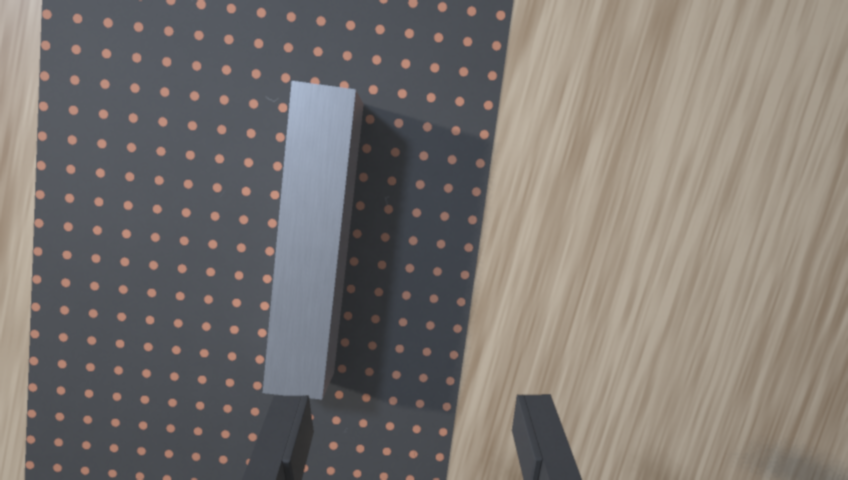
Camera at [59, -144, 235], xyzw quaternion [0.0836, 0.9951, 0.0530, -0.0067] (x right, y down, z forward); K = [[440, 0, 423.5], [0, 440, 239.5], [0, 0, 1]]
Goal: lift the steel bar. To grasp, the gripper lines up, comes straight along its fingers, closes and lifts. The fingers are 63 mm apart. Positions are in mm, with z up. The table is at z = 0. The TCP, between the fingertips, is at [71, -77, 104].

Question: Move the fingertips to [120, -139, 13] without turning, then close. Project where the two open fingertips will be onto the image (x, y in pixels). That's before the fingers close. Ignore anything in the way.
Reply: [233, 223] and [359, 224]

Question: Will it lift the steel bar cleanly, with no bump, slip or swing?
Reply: Yes.
